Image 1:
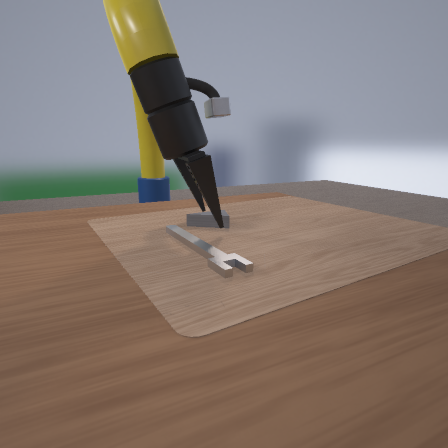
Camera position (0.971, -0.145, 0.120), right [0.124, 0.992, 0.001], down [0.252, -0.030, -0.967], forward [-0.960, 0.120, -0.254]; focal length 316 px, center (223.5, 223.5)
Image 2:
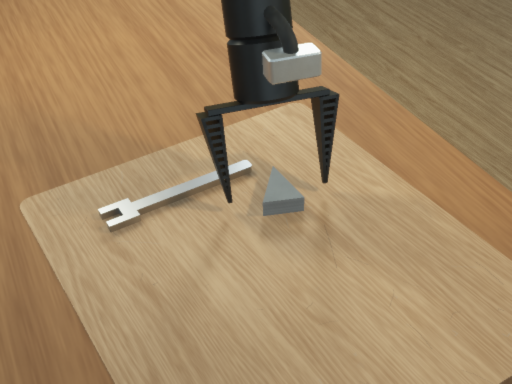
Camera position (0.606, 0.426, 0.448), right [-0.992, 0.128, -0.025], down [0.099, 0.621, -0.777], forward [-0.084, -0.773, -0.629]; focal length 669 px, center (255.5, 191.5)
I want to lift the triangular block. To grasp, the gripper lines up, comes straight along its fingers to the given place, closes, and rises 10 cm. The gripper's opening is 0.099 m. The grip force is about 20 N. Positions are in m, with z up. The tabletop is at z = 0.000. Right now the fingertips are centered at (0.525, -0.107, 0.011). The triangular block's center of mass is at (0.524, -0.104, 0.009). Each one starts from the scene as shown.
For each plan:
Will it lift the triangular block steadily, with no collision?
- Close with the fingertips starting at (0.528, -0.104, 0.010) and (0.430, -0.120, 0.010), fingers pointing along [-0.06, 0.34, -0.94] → No
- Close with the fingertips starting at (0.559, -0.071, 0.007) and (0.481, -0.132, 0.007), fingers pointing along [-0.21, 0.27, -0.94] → Yes
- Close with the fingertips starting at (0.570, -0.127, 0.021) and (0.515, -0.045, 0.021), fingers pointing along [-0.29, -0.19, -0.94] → No
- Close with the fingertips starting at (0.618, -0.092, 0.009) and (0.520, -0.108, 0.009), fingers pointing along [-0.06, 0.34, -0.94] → No
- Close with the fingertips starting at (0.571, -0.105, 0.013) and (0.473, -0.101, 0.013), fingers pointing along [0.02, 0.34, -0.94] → Yes
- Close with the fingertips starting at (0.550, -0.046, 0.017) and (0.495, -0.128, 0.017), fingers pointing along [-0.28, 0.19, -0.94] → No
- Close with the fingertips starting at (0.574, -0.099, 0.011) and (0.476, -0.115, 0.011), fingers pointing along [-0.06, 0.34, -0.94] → Yes
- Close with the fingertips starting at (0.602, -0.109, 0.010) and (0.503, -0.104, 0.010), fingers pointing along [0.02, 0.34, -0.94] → Yes
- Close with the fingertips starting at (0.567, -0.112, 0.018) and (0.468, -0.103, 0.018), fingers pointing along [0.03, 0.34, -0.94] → No
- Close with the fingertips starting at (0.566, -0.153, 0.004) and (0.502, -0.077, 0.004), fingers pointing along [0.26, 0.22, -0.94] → No
